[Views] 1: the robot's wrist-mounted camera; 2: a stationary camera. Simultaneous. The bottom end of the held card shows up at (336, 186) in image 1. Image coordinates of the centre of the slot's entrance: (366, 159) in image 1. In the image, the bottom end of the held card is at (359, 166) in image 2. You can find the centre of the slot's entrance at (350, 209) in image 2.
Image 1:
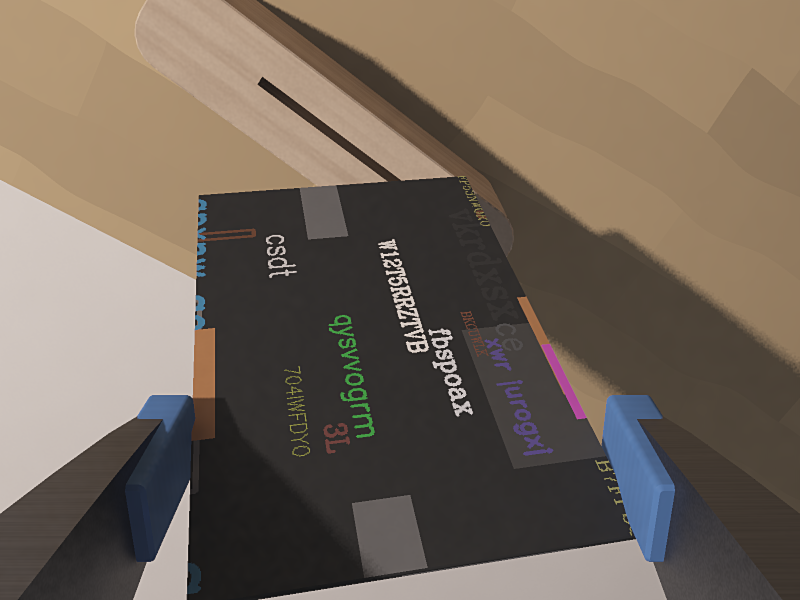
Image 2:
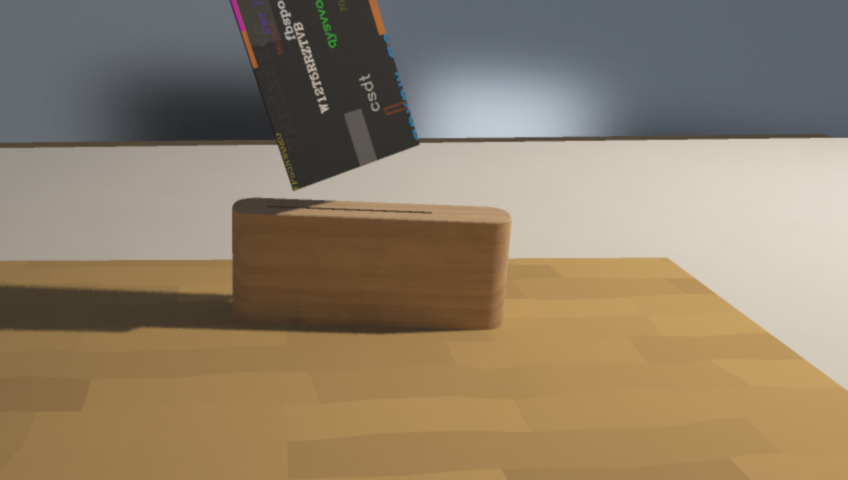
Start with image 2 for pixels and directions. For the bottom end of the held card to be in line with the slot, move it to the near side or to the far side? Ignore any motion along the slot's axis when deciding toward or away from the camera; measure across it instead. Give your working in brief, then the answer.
Tip at (359, 166), slot at (350, 209)
Gap along the axis ≈ 13.5 mm
Pushed straight in, it lands at (358, 205)
Its miss has a component of 4.4 px to the far side
Scale that way ≈ 0.78 px/mm
Offset = 4.4 / 0.78 = 5.6 mm
Answer: Near side
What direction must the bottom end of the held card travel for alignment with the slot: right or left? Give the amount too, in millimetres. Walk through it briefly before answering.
Tip at (359, 166), slot at (350, 209)
Gap along the axis ≈ 13.5 mm
Pushed straight in, it lands at (358, 205)
Its miss has a component of 8.2 px right
Scale that way ≈ 2.97 px/mm
Offset = 8.2 / 2.97 = 2.8 mm
Answer: Left, 2.8 mm
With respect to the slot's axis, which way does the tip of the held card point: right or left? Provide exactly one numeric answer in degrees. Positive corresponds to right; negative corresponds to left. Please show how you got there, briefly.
Tip at (359, 166)
50 mm back along its center line: (313, 20)
If it were straight, that would be at (365, 14)
The difference has a component of 52.1 px left
At about 3.11 px/mm, that's 52.1 / 3.11 = 16.8 mm
Its tail end leans asin(16.8 / 50) = 20° that way, so its tip points right
Answer: 20
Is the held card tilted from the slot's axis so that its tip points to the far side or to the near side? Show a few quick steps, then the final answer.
If it were straight, the held card would be seen about 77° from end-on
It's seen about 86° from end-on
Its tail end leans 86 - 77 = 9° to the far side, so its tip points to the near side
Answer: Near side
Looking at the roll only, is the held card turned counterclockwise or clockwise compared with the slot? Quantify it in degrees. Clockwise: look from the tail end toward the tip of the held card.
Counterclockwise, 37 degrees
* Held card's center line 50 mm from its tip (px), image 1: (376, 356)
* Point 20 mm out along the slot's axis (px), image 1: (361, 179)
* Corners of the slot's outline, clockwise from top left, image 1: (263, 77), (466, 228), (460, 235), (258, 85)
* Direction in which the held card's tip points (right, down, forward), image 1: [-0.19, -0.63, 0.75]
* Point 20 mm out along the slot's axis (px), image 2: (352, 150)
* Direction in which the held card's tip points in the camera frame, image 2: [0.29, 0.94, 0.17]
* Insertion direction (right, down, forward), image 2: [-0.06, 0.95, 0.30]
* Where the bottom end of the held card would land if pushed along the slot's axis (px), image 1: (340, 172)
